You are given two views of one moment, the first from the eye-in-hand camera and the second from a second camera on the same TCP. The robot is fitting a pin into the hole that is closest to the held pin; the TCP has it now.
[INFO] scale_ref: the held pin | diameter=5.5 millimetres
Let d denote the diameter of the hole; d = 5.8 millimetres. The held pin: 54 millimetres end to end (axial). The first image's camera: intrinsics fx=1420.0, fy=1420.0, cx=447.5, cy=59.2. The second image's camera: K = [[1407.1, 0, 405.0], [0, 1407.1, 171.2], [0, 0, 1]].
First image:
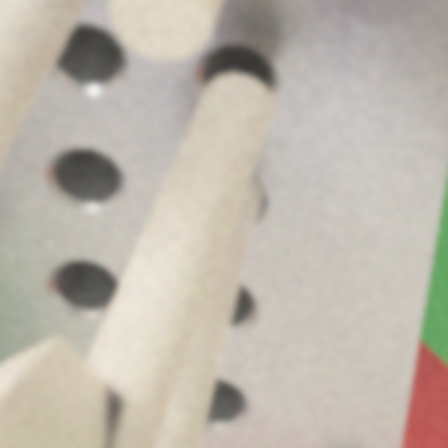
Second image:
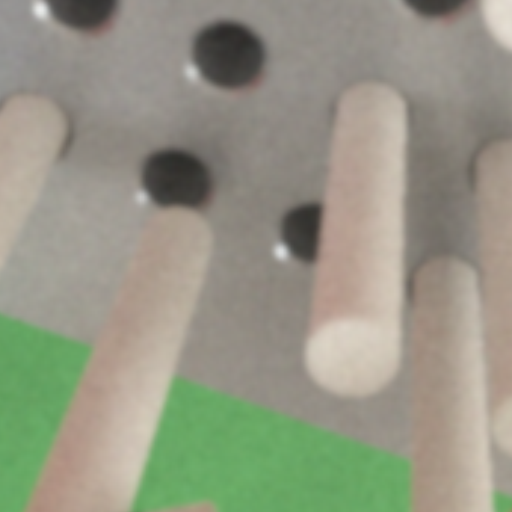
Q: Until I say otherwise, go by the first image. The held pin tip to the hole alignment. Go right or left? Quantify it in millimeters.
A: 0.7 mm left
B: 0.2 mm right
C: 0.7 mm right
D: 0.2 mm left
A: A
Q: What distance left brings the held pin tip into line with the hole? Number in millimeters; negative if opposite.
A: 0.7
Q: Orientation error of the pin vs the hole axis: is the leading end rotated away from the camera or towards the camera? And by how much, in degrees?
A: towards, 2.6°
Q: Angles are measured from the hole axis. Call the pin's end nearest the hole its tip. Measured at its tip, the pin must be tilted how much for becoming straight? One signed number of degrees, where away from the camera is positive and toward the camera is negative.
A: +2.6°
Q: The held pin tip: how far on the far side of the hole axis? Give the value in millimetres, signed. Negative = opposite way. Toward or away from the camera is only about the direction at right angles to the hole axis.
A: -1.8
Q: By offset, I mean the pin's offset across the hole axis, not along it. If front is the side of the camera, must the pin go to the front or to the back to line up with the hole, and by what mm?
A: To the back, 1.8 mm.
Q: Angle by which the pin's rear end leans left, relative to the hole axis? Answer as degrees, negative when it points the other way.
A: 2.7
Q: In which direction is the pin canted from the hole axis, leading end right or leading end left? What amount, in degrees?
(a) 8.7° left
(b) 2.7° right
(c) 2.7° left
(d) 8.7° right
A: b
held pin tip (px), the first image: (238, 103)
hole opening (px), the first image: (236, 79)
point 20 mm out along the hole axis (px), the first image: (188, 232)
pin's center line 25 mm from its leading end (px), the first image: (149, 329)
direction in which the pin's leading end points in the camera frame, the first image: [0.10, -0.54, 0.84]
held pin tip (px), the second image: (178, 238)
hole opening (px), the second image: (174, 184)
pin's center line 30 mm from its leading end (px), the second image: (93, 470)
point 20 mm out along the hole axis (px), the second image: (129, 323)
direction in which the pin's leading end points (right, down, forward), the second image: [0.02, -0.41, 0.91]
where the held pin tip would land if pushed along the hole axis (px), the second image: (189, 201)
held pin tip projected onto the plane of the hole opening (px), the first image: (250, 64)
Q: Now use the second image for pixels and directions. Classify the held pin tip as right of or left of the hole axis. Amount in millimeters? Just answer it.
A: right, 1.6 mm
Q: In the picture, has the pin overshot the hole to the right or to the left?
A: It has overshot to the right.
